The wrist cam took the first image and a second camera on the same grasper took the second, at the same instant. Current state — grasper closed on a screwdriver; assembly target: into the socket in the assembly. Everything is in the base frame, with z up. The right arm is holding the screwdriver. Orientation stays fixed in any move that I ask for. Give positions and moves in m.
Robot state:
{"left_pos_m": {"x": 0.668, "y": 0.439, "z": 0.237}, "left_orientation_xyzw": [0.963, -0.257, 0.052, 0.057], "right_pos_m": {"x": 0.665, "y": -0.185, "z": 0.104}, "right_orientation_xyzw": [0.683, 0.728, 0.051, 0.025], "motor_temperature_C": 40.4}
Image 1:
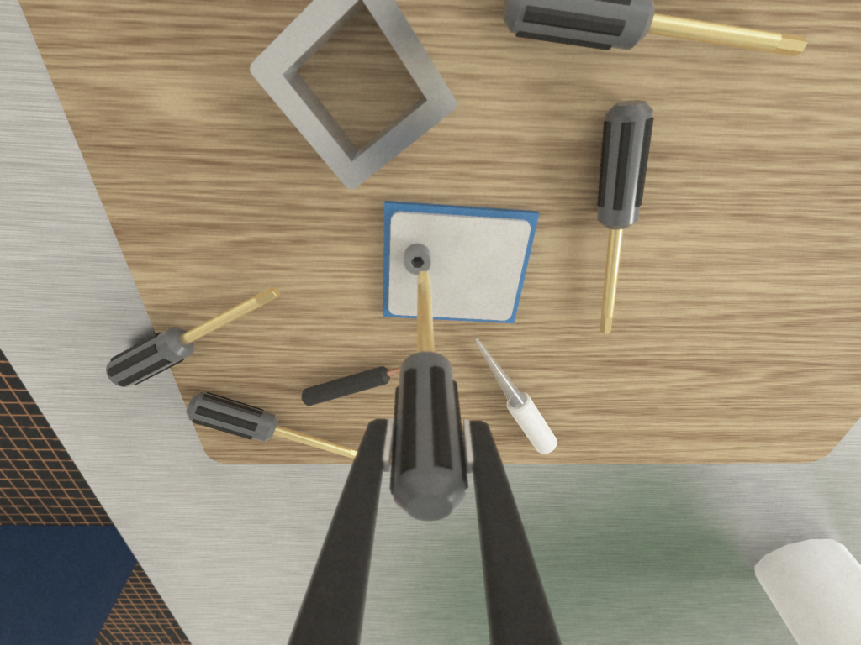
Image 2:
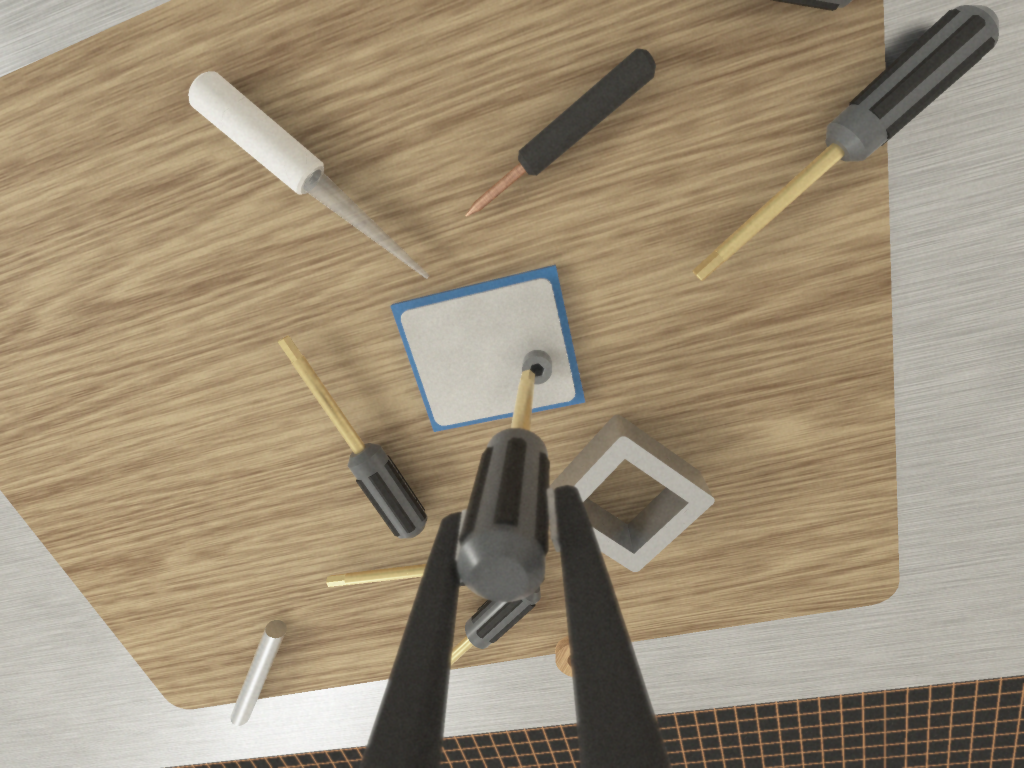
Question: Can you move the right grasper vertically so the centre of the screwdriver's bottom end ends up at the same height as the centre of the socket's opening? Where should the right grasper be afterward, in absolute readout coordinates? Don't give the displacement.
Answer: {"x": 0.665, "y": -0.185, "z": 0.095}
